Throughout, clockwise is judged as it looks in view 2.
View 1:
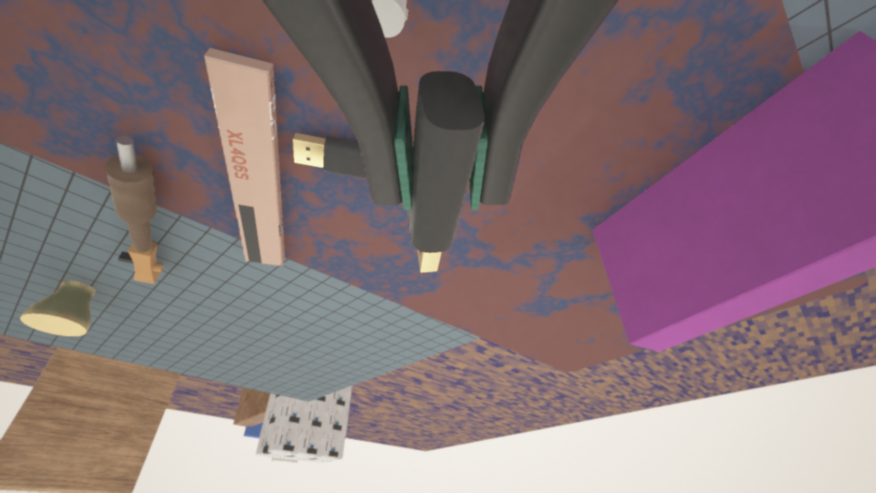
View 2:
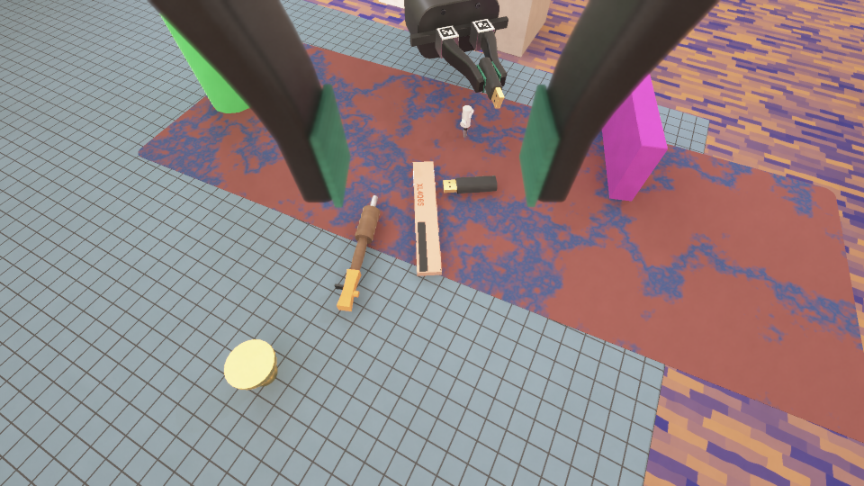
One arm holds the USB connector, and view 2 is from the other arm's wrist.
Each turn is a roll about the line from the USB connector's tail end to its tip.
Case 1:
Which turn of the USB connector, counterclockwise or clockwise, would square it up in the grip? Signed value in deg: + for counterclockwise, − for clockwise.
9

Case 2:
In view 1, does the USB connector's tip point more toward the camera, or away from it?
away
